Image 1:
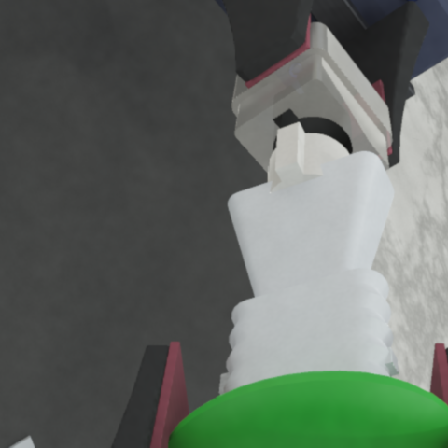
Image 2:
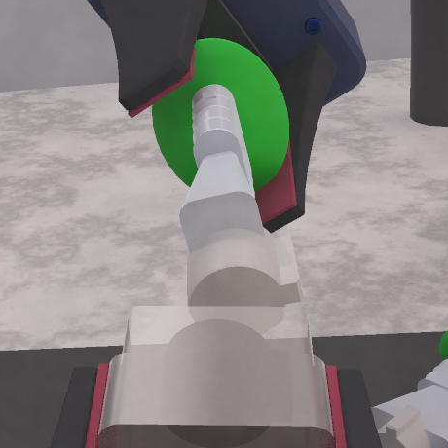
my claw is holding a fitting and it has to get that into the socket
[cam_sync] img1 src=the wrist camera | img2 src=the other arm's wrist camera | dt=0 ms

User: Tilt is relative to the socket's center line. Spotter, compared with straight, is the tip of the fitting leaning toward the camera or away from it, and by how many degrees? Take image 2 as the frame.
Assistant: Toward the camera, 2°
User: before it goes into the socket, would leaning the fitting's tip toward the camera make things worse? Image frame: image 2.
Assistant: yes
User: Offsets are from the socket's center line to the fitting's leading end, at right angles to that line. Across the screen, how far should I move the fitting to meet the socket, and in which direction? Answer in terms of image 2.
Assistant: 2.9 mm to the left
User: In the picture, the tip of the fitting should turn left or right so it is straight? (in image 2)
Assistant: left
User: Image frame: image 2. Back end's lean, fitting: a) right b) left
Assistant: b
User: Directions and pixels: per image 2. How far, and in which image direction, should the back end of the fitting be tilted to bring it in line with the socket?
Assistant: 3° to the right
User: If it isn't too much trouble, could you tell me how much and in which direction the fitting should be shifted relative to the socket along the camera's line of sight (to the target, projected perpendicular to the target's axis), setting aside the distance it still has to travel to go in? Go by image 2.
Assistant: 1.7 mm away from the camera
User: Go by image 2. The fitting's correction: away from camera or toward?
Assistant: Away from the camera.
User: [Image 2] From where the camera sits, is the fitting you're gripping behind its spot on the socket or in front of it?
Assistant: In front
